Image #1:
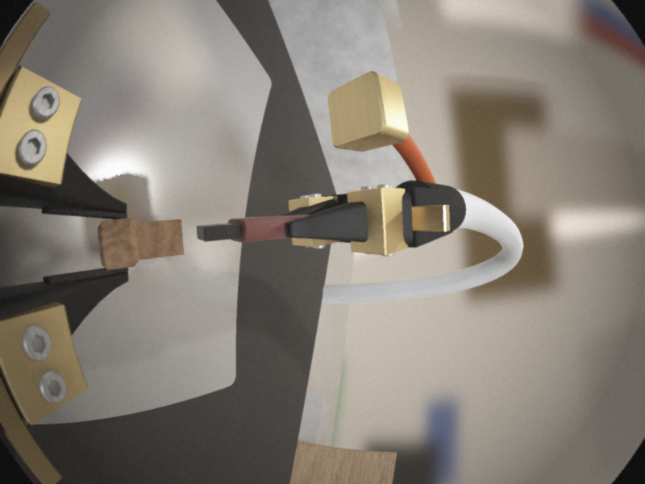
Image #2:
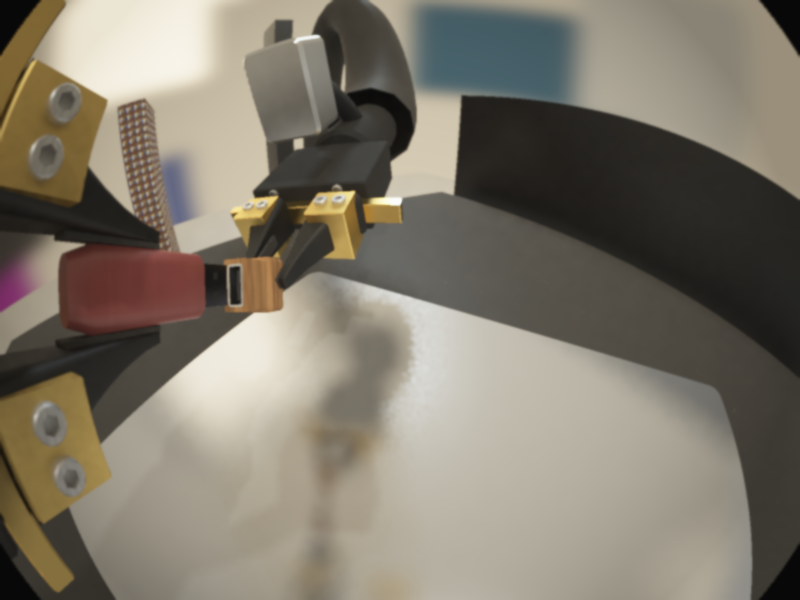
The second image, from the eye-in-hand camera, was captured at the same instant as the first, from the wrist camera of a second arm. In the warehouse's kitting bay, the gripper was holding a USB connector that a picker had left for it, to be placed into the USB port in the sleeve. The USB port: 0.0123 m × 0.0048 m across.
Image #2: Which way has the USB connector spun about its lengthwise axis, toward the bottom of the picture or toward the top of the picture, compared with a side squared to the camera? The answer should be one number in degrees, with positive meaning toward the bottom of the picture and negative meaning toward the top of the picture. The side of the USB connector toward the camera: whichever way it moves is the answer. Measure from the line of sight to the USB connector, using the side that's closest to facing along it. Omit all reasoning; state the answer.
-2
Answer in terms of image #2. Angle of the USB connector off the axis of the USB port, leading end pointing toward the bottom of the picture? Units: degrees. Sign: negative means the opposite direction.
0
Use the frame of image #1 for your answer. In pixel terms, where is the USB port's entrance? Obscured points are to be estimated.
(179, 235)
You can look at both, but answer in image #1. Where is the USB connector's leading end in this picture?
(200, 233)
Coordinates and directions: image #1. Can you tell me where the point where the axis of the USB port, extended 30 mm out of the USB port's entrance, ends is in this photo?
(264, 227)
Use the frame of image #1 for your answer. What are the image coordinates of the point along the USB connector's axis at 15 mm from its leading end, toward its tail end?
(243, 229)
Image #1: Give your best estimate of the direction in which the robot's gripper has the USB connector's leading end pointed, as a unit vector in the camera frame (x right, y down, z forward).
[-0.75, 0.10, -0.66]
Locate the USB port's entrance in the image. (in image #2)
(235, 285)
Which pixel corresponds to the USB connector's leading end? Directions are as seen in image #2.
(222, 285)
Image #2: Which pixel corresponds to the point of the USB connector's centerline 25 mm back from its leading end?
(159, 287)
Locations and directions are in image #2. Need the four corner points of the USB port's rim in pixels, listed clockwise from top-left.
(229, 266), (240, 265), (241, 304), (230, 304)
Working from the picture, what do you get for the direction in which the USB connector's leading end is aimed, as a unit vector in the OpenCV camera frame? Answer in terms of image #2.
[0.08, -0.05, 1.00]
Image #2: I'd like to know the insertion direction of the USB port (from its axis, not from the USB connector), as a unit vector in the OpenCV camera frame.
[0.08, -0.05, 1.00]
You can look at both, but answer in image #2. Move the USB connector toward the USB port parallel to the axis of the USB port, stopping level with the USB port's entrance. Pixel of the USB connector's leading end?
(235, 285)
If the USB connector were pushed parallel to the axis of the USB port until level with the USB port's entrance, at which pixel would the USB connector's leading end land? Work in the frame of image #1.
(179, 235)
